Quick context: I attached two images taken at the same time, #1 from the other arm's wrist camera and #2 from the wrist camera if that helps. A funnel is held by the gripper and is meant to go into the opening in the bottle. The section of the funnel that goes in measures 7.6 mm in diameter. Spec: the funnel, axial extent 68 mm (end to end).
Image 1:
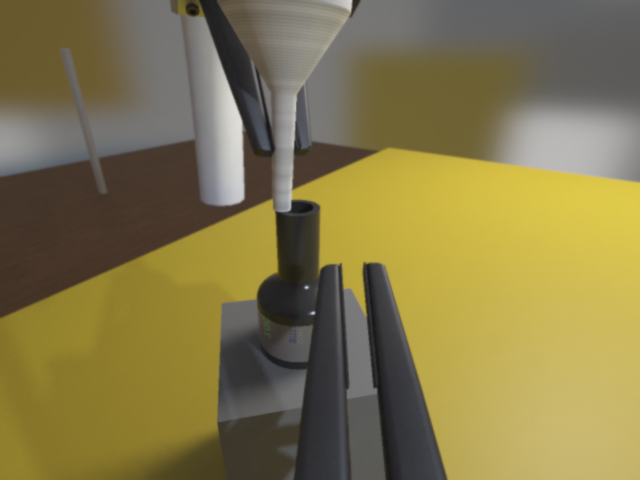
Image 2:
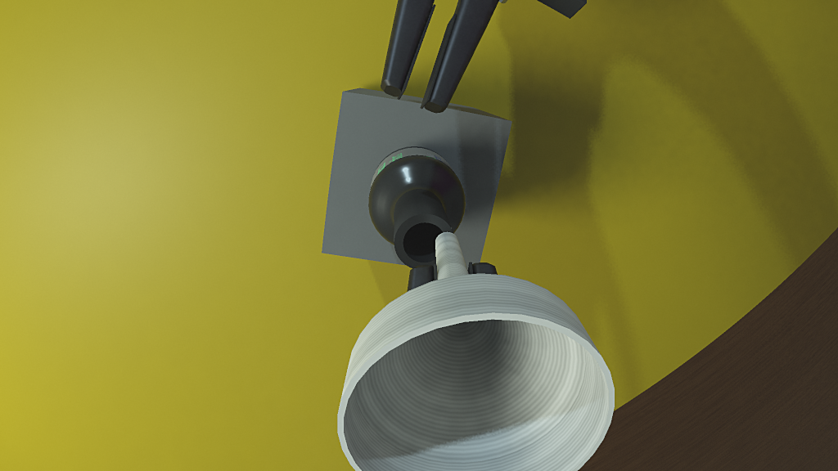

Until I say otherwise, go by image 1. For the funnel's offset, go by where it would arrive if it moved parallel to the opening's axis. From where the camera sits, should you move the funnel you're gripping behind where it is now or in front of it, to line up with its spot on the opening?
Behind
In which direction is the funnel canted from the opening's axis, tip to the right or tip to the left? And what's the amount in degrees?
left, 3°
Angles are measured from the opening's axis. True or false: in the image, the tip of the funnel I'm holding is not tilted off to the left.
False
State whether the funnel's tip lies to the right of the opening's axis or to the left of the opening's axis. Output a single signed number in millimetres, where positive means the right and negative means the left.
-5.5
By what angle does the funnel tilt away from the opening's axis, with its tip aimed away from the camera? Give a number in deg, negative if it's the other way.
-1
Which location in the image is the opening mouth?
[297, 207]
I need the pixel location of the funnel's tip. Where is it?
[281, 208]
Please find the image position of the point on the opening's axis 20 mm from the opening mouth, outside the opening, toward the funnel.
[297, 149]
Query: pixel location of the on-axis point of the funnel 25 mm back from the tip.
[283, 133]
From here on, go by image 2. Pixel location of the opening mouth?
[424, 242]
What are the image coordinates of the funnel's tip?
[446, 242]
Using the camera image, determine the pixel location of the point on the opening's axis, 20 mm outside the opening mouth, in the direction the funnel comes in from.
[430, 275]
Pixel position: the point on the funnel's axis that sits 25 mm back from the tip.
[454, 285]
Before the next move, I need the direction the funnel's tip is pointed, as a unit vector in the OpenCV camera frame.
[0.01, -0.34, 0.94]
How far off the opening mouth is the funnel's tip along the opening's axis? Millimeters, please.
0.3 mm
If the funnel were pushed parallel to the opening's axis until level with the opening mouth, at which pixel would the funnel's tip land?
[446, 242]
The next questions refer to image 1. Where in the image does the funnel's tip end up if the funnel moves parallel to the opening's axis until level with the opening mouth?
[281, 209]
